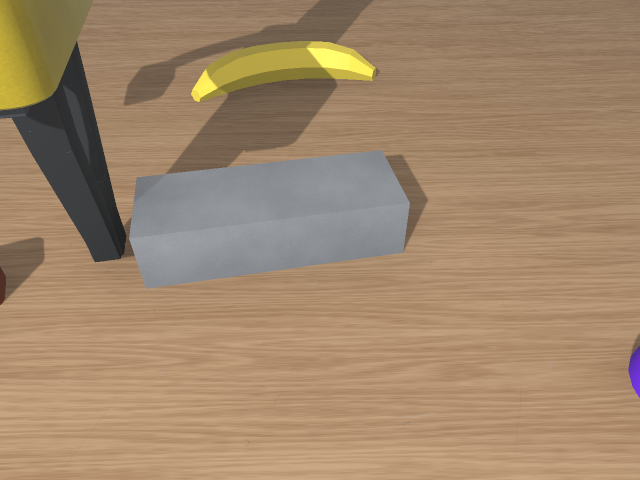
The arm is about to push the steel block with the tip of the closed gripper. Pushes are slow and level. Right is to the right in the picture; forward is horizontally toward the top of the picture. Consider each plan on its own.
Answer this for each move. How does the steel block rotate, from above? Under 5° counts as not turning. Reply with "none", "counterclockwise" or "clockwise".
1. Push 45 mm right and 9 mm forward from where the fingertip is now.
none
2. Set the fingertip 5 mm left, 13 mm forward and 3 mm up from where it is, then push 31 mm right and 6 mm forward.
none
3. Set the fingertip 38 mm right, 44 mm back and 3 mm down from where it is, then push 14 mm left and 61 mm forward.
clockwise
